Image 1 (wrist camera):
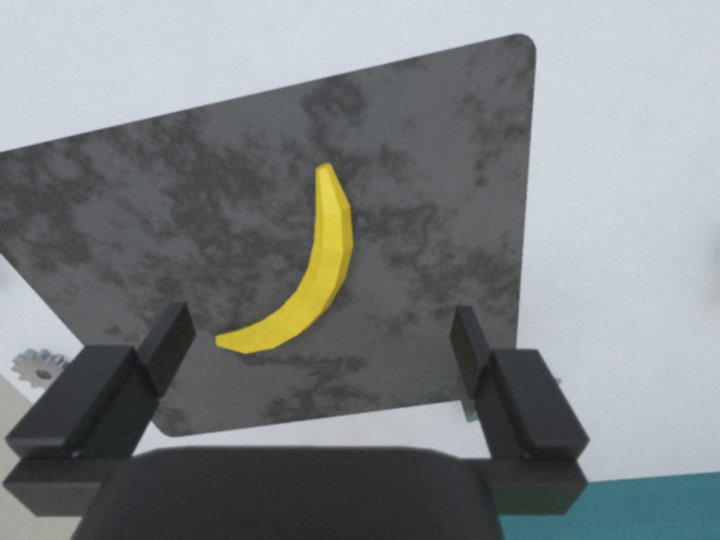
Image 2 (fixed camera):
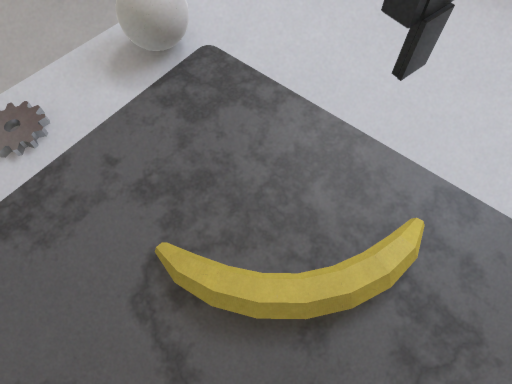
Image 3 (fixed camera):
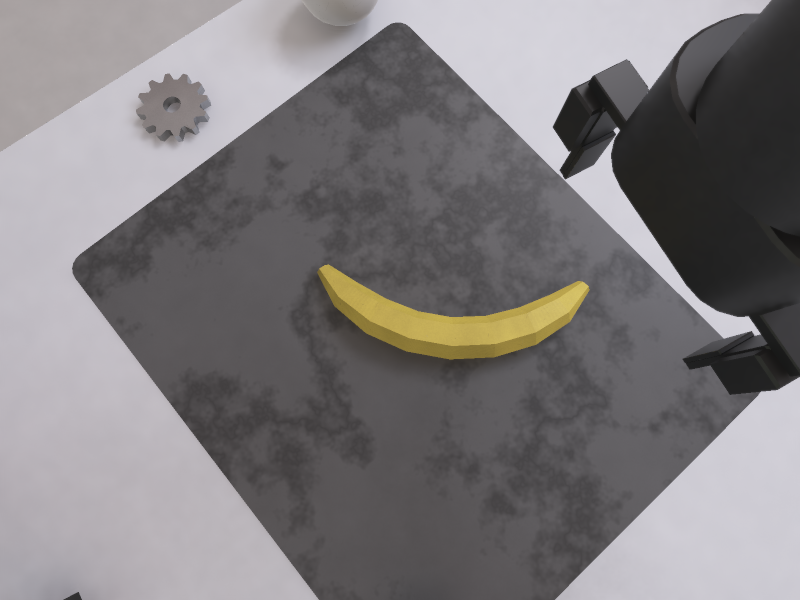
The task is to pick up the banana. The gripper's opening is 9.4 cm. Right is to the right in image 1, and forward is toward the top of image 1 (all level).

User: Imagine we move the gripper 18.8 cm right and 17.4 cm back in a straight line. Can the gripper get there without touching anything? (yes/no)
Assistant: yes
